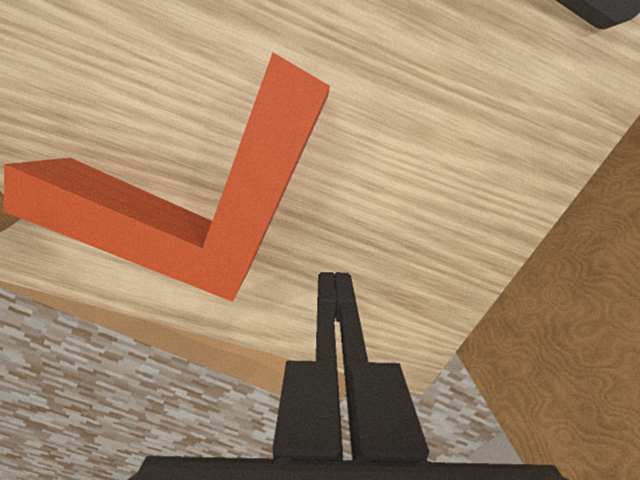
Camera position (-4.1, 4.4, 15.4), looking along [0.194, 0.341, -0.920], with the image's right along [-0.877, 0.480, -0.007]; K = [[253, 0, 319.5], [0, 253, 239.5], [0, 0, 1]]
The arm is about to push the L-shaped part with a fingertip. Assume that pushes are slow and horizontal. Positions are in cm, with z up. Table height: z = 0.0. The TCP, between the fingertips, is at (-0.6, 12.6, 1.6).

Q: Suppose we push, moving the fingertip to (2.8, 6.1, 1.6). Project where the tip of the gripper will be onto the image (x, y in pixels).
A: (230, 221)

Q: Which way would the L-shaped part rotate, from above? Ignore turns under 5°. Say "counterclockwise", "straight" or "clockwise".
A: straight
